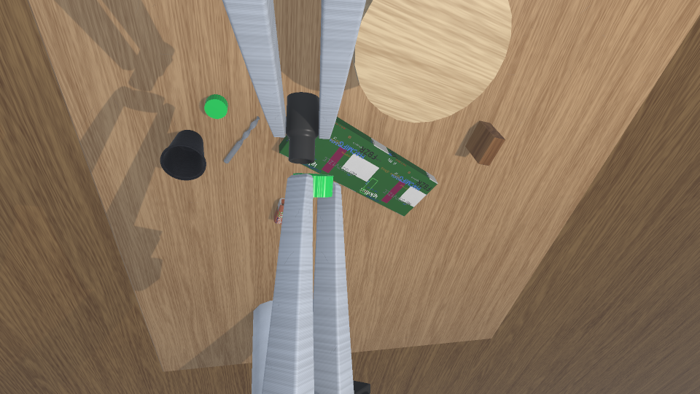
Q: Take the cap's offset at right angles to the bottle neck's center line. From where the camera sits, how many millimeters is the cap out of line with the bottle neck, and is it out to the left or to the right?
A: 6.6 mm, to the right
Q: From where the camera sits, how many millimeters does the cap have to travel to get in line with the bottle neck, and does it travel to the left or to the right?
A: 6.6 mm, to the left
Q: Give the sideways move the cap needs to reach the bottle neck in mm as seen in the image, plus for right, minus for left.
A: -6.6 mm
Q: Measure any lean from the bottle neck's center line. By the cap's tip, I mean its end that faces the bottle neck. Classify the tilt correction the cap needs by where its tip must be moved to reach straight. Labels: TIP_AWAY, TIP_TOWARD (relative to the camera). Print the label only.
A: TIP_AWAY
